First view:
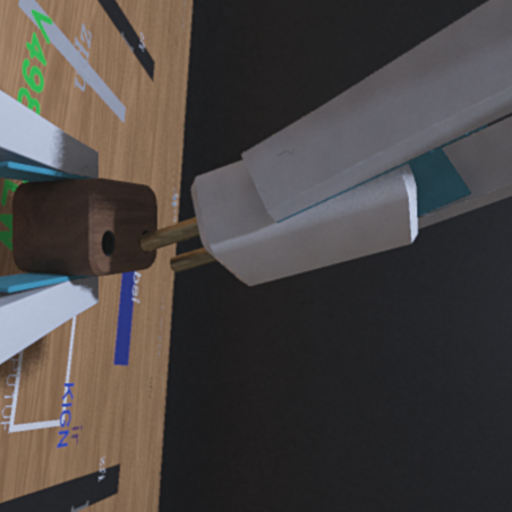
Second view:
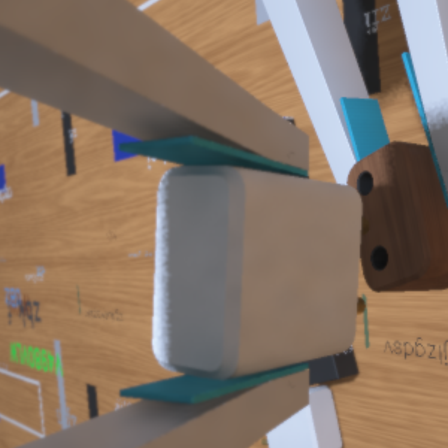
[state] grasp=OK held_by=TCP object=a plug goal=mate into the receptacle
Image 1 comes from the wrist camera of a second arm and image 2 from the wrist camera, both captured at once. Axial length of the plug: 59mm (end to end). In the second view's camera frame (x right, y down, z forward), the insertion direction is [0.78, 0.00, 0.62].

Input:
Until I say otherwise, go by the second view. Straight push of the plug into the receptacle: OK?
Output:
Not yet. Tilt the plug's back end 18° away from the viewer, pivoting on its tip. Turn it 20° anticlockwise, as seen from its back end. Shift the plug 11.1 mm toward the top of the picture. Then guide it straight in.

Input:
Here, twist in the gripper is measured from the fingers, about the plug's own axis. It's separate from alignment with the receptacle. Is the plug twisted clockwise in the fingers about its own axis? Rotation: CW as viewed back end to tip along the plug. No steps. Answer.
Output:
Yes
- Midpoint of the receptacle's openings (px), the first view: (128, 242)
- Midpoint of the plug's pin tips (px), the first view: (157, 255)
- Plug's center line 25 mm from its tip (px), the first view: (251, 226)
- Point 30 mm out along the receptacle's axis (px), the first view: (249, 244)
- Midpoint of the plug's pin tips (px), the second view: (360, 266)
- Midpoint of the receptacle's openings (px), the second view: (372, 220)
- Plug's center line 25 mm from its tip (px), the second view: (302, 268)
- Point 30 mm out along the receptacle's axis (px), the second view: (269, 214)
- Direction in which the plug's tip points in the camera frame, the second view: [0.55, -0.02, 0.84]
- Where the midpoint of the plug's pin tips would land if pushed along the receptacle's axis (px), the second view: (369, 266)
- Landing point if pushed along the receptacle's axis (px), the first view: (147, 255)

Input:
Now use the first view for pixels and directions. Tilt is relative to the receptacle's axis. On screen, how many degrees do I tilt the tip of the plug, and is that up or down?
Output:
18°, up
